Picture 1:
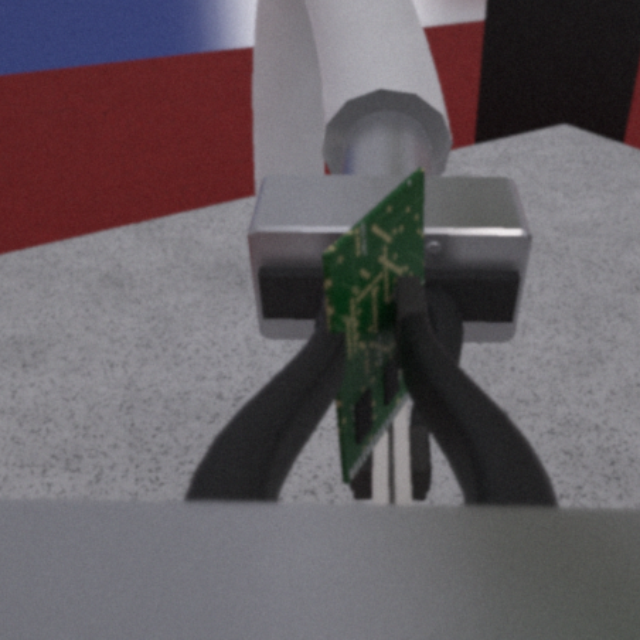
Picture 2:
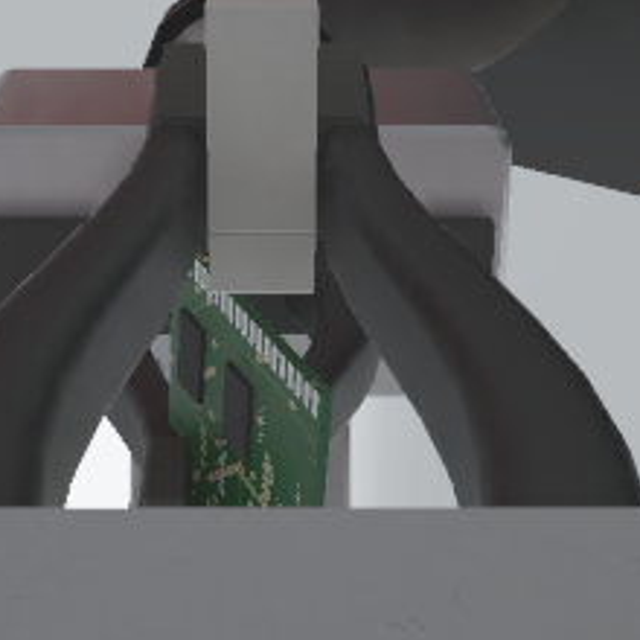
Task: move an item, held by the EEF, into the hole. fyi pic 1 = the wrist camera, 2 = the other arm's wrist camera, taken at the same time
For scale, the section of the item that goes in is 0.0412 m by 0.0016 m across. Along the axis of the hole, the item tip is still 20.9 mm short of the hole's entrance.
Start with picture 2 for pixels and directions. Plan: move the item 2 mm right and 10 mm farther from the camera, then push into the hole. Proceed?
Not yet. That move goes the wrong way. Tilt the item's rear end 3° right and 4° closer to the camera, pivoting on its tip. Roll it 29° counterclockwise, as seen from its rear end. Shift the item 2 mm right and 10 mm closer to the camera. Then slide it straight in.

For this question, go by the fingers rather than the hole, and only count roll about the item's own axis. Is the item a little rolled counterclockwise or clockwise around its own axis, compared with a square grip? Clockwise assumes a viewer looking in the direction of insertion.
clockwise
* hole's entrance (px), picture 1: (391, 457)
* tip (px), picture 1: (385, 426)
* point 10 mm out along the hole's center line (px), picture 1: (392, 431)
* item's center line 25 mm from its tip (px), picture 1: (383, 354)
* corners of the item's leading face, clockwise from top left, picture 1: (417, 377), (422, 379), (348, 485), (342, 482)
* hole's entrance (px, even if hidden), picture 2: (261, 190)
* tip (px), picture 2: (245, 303)
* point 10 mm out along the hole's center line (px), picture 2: (261, 265)
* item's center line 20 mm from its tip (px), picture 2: (240, 426)
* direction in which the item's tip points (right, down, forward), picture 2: [0.04, -0.91, -0.40]
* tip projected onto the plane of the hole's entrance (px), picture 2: (245, 156)
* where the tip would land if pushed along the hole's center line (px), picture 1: (384, 483)
